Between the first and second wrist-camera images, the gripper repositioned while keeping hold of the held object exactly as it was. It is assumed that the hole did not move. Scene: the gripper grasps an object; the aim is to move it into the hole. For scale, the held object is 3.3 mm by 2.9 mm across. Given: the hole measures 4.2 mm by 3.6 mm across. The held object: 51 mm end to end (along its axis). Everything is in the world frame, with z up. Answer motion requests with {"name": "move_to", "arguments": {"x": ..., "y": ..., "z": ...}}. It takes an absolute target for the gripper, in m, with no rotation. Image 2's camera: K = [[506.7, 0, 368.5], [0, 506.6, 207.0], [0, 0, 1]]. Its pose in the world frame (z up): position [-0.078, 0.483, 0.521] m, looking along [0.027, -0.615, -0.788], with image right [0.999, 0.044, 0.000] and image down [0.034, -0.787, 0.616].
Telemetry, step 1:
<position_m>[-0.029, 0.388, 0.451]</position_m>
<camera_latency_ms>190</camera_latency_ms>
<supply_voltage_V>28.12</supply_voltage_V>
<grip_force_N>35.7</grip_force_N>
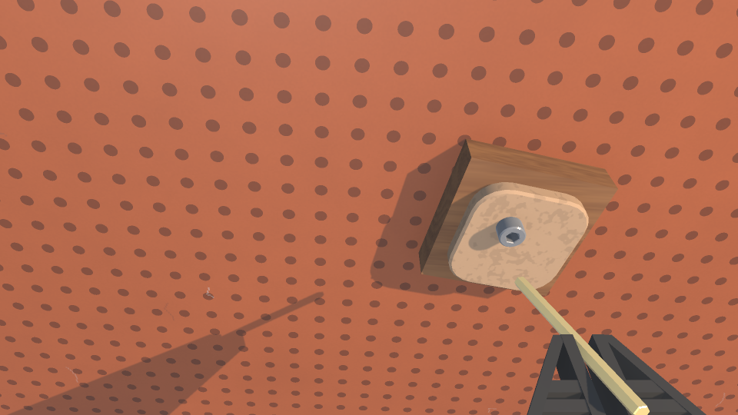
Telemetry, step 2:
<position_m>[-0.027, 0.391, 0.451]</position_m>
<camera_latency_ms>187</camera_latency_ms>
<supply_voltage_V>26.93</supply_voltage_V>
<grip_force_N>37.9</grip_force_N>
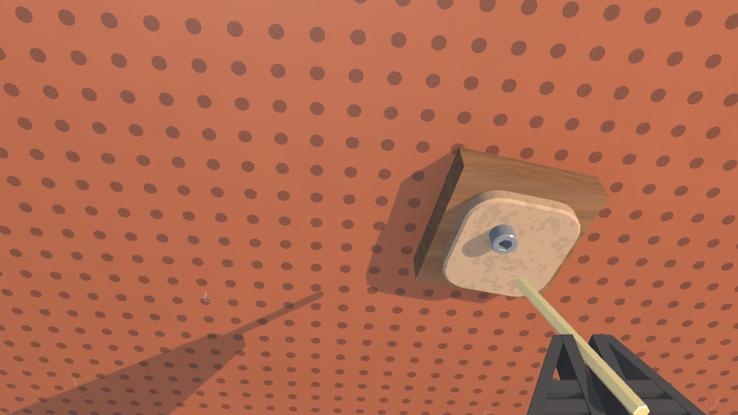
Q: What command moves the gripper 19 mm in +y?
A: {"name": "move_to", "arguments": {"x": -0.027, "y": 0.410, "z": 0.451}}

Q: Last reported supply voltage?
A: 26.93 V

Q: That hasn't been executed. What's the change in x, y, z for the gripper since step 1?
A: [0.002, 0.003, 0.000]
